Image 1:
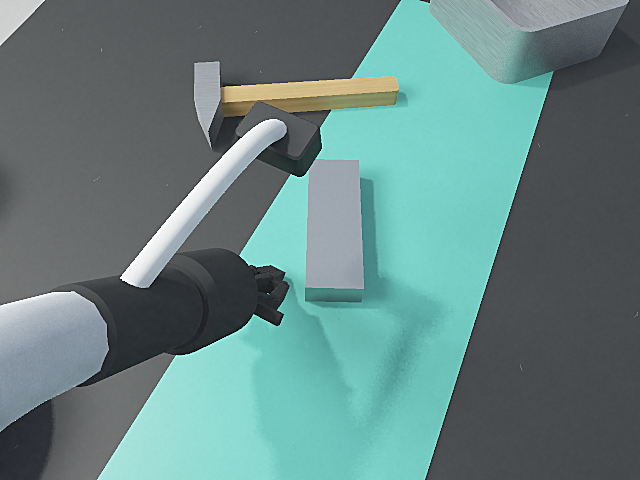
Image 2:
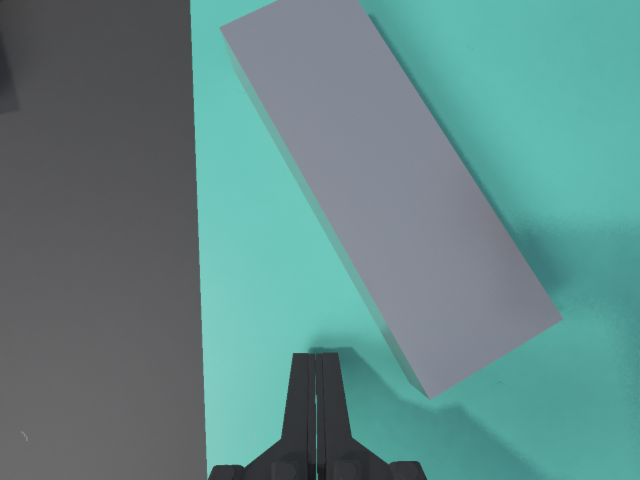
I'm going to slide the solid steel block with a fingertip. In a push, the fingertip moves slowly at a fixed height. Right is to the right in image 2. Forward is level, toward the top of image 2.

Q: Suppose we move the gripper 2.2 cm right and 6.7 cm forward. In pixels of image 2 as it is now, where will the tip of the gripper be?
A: [374, 180]

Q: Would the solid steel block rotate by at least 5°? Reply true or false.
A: true

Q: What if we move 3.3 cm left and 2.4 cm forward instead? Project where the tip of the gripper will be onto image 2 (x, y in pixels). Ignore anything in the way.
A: [223, 294]

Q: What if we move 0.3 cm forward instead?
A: [315, 355]
